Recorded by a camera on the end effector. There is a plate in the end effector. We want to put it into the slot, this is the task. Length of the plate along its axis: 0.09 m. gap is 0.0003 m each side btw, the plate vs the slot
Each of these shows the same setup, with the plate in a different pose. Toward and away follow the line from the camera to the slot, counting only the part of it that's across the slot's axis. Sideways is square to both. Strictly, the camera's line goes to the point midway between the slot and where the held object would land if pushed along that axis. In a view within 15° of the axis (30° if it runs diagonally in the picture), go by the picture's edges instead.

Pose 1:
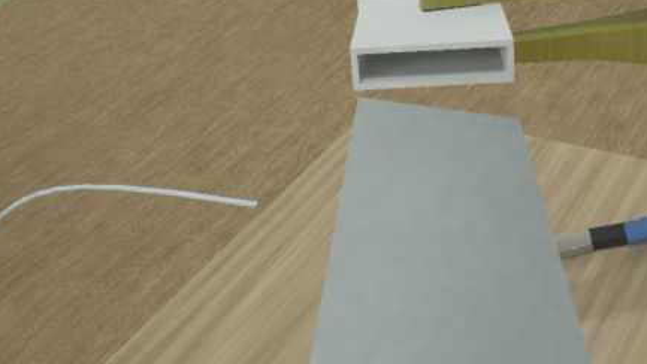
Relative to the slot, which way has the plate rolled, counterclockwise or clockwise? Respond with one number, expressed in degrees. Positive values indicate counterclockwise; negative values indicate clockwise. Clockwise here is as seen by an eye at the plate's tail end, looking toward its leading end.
-12
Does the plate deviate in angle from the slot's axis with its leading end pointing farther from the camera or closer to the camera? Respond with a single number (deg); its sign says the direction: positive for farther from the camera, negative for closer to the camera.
0
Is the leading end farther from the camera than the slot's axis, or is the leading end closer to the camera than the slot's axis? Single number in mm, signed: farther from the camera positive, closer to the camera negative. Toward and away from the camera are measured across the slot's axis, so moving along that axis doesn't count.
5.0
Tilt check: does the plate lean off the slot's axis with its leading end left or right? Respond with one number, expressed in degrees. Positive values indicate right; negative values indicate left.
0
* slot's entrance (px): (432, 65)

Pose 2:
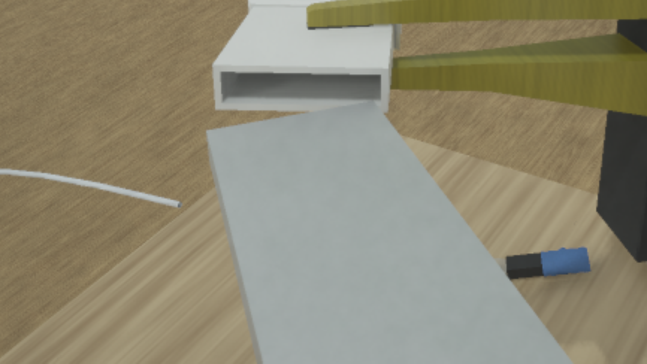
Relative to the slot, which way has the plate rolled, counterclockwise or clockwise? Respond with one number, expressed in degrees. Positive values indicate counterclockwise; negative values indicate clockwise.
2
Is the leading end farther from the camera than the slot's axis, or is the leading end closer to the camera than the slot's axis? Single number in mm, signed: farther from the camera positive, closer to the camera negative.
3.2
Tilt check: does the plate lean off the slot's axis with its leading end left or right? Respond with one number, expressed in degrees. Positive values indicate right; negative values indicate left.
-21
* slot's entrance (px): (301, 89)
